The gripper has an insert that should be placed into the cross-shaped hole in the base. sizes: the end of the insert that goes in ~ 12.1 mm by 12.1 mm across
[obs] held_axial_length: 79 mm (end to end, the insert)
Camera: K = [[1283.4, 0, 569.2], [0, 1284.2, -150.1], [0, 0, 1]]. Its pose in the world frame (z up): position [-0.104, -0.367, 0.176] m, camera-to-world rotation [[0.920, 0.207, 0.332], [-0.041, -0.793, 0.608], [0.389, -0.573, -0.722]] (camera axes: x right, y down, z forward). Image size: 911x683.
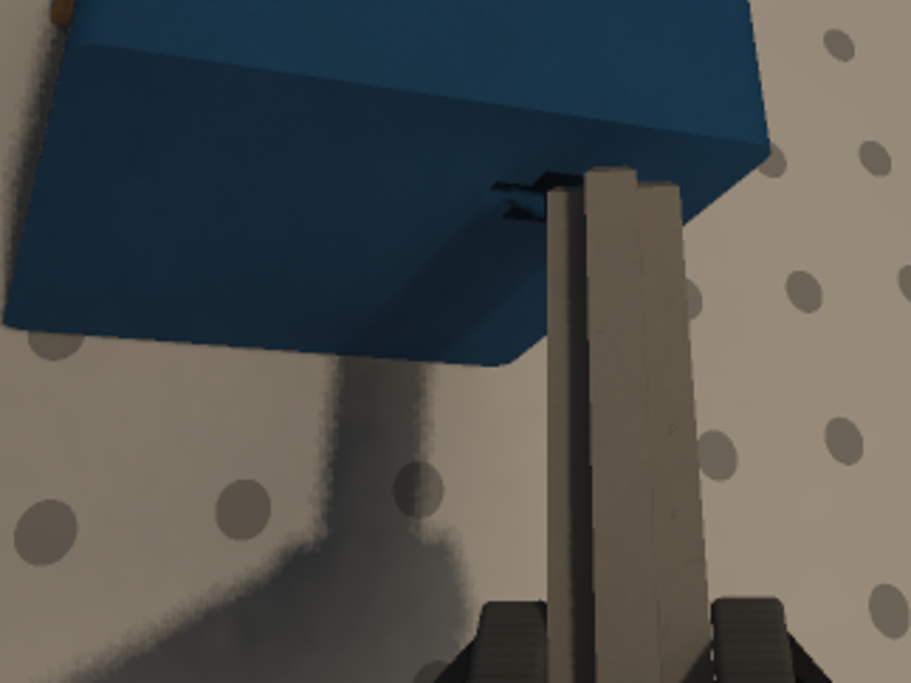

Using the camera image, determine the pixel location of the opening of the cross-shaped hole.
[545, 198]

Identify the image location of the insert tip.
[613, 190]

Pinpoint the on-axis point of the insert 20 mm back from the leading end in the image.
[622, 419]

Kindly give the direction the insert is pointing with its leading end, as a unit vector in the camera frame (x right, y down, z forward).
[-0.01, -0.78, 0.62]

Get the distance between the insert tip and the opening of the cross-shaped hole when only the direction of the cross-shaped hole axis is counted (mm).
4.6

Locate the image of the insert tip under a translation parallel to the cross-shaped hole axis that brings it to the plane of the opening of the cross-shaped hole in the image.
[610, 144]

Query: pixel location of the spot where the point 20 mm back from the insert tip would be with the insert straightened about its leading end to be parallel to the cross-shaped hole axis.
[628, 419]

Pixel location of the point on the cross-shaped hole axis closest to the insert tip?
[546, 241]

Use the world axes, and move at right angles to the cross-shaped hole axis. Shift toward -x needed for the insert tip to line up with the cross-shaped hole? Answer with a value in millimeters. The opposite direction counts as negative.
1.1

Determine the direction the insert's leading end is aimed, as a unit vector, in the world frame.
[0.03, 1.00, 0.00]

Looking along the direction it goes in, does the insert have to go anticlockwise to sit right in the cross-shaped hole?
No

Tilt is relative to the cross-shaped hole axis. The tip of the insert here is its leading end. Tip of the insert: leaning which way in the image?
Right

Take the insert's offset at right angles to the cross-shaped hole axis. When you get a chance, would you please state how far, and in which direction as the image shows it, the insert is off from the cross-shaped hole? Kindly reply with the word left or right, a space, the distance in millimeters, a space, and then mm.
right 6.7 mm

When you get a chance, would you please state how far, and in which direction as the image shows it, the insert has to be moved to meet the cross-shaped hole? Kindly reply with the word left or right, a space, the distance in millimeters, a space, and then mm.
left 6.7 mm

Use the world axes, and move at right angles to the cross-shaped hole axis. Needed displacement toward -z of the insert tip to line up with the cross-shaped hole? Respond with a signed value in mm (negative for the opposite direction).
13.9

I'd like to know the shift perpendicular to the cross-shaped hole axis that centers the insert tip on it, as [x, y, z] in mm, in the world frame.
[-1.1, 0.0, -13.9]

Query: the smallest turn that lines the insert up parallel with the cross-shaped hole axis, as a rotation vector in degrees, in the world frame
[0, 0, 2]

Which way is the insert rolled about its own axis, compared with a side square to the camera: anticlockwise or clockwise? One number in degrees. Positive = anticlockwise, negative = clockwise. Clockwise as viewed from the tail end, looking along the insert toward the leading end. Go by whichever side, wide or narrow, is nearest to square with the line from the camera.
2

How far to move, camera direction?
12.2 mm away from the camera.

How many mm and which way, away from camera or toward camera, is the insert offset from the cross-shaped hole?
12.2 mm toward the camera.

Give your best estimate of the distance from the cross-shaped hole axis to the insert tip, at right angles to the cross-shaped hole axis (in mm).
13.9
